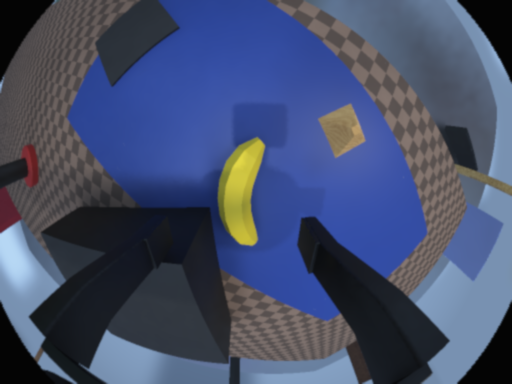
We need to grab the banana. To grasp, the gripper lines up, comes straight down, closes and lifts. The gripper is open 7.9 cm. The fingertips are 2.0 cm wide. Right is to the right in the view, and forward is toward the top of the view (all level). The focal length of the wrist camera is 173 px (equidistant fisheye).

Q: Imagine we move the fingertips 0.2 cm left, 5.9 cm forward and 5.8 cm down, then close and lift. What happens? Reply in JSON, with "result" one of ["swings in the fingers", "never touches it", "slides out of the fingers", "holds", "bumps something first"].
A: {"result": "never touches it"}

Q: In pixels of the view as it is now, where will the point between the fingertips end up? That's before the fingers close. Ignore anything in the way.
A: [233, 130]

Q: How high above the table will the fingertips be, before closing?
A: 1.3 cm

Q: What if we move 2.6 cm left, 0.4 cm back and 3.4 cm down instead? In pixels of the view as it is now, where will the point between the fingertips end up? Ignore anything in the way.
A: [204, 214]

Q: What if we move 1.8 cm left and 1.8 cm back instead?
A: [206, 254]

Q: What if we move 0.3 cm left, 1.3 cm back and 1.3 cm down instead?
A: [231, 238]

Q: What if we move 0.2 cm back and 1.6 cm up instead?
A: [230, 251]

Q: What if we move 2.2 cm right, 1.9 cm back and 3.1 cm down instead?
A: [265, 231]

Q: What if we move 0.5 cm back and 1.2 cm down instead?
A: [234, 229]
